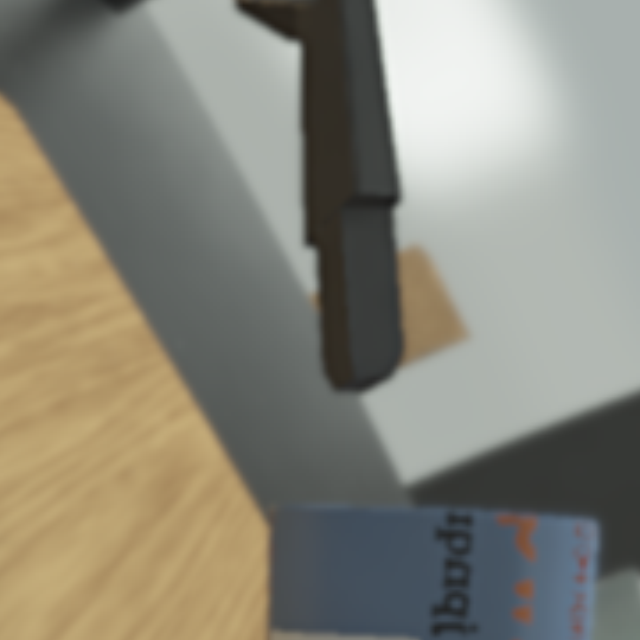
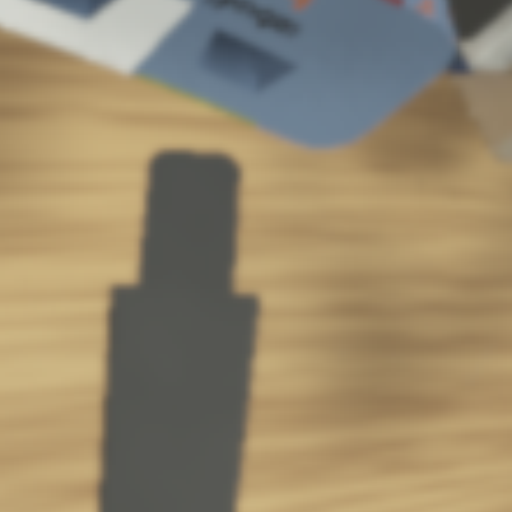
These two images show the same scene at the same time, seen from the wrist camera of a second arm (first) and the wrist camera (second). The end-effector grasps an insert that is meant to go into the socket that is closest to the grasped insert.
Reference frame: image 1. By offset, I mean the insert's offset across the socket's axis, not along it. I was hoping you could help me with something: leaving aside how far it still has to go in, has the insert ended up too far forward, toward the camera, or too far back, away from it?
back
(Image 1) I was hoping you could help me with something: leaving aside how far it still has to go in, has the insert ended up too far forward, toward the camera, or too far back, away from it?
back
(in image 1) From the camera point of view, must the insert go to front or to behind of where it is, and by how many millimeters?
To front, 4.2 mm
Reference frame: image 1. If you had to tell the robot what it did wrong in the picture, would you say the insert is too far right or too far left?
I'd say it's too far left.
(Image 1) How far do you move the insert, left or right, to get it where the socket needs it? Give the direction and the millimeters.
3.1 mm right
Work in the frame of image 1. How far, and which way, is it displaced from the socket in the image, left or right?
3.1 mm left
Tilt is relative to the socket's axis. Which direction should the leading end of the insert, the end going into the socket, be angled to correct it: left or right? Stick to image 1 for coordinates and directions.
left
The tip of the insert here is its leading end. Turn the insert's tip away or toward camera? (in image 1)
away
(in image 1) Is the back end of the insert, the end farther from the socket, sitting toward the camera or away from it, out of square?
Away from it
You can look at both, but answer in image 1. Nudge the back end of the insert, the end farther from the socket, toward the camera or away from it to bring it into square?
Toward the camera
